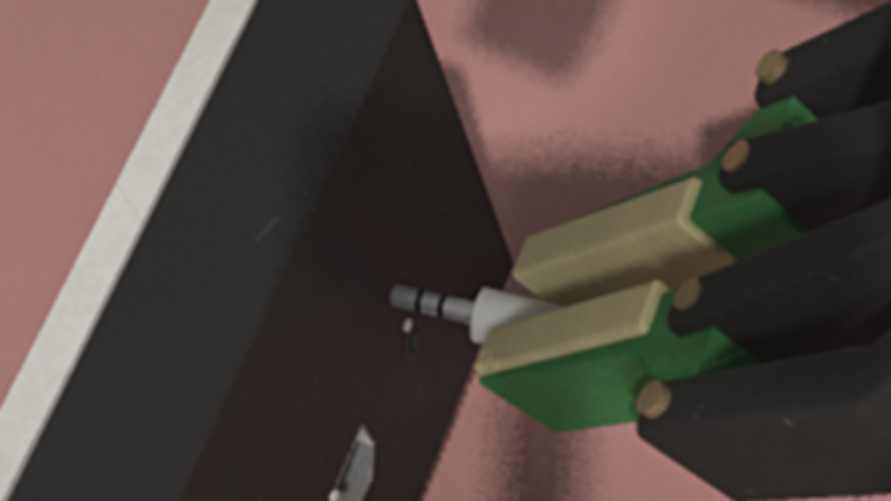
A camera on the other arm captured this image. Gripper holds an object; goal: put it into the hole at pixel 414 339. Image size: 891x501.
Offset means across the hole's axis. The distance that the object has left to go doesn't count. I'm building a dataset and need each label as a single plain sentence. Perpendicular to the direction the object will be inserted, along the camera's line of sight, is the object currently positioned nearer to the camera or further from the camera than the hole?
It is positioned nearer to the camera.
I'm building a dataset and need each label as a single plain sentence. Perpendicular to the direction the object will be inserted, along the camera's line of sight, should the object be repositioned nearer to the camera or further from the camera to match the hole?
It should be repositioned further from the camera.
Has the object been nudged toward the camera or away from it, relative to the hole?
Toward it
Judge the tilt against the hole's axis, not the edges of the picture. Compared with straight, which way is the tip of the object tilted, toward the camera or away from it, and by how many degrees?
Toward the camera, 5°
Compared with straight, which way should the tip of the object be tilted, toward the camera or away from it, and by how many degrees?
Away from the camera, 5°
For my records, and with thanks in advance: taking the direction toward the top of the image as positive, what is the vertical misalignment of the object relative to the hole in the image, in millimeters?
+6 mm
